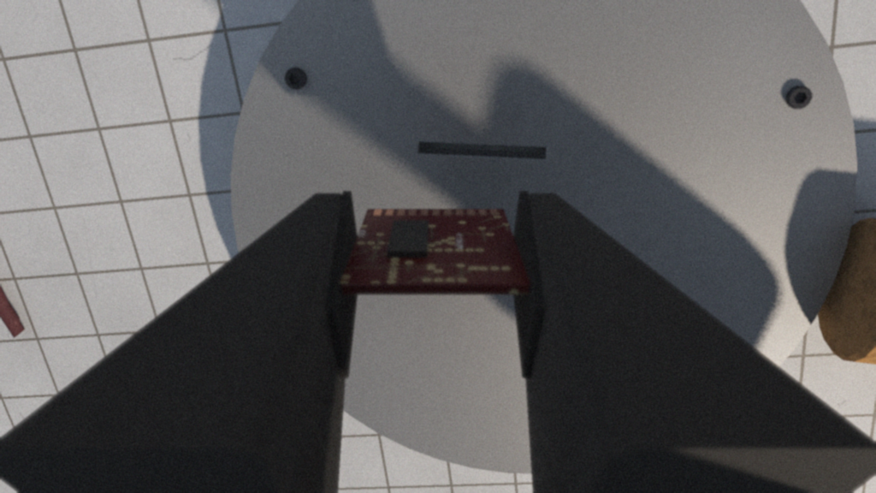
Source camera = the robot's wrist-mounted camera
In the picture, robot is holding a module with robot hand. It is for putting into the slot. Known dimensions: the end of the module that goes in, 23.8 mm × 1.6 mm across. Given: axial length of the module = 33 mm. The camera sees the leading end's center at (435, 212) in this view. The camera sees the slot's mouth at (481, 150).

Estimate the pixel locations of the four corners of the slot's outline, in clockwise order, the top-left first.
(418, 141), (546, 147), (545, 159), (418, 153)
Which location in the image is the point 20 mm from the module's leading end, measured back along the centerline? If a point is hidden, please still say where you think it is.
(435, 253)
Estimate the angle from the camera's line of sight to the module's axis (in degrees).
17
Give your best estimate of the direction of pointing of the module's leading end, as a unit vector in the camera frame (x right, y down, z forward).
[0.00, -0.33, 0.94]
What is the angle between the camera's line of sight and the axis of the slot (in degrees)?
12
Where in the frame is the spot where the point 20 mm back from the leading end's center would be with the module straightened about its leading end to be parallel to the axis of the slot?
(422, 255)
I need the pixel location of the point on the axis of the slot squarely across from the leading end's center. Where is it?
(479, 169)
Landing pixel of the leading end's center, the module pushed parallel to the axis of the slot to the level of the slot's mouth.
(442, 190)
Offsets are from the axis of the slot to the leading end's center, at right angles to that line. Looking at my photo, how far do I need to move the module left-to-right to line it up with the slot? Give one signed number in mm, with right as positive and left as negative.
+8 mm
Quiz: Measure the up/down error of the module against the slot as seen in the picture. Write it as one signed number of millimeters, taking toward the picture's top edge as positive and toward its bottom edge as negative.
-8 mm
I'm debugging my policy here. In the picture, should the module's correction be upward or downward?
Upward
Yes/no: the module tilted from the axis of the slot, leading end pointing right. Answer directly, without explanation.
No
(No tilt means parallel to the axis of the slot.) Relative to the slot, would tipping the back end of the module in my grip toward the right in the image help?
No
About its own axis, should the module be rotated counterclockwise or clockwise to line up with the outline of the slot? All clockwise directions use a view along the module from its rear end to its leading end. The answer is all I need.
Clockwise
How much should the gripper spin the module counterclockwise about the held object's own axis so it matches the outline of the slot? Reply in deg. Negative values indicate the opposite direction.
-2
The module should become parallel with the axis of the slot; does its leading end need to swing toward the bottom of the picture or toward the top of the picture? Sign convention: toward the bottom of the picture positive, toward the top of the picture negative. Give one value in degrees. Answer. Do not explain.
-1
